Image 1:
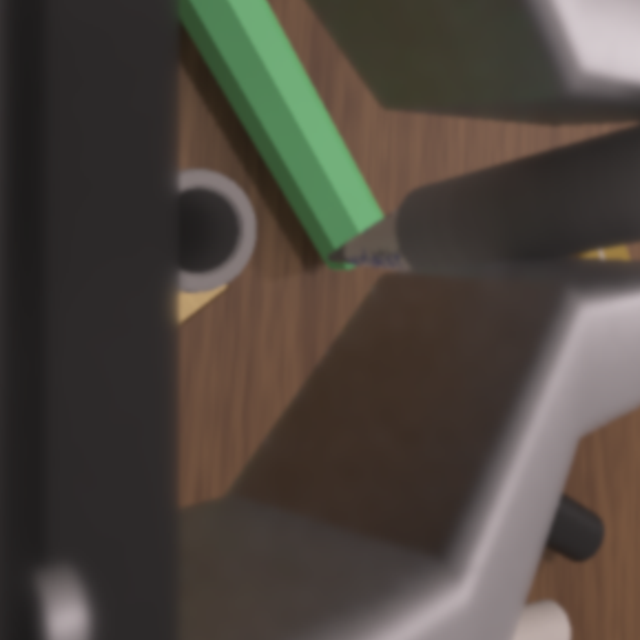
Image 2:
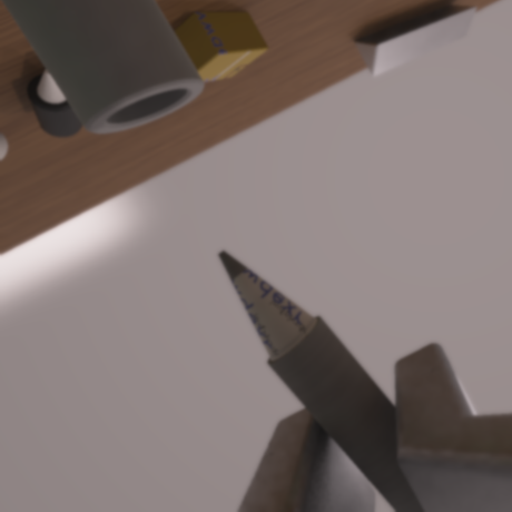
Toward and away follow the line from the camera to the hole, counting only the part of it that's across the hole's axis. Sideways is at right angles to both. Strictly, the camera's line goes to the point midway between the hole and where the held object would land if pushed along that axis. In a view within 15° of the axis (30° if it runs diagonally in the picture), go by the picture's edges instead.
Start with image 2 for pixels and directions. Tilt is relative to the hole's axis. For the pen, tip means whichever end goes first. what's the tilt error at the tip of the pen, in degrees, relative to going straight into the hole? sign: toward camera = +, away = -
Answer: -4.4°
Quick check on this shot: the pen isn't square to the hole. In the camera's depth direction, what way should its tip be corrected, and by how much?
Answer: Toward the camera, 4.4°
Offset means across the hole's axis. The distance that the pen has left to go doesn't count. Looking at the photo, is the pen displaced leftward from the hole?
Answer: Yes
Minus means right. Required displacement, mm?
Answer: -2 mm
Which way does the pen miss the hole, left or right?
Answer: left
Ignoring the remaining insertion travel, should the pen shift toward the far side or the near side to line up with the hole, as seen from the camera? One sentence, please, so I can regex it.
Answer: It should shift toward the near side.
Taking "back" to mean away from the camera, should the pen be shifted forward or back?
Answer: forward
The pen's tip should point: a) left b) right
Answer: b
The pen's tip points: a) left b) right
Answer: a
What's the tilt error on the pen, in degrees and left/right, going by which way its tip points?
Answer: 7.4° left
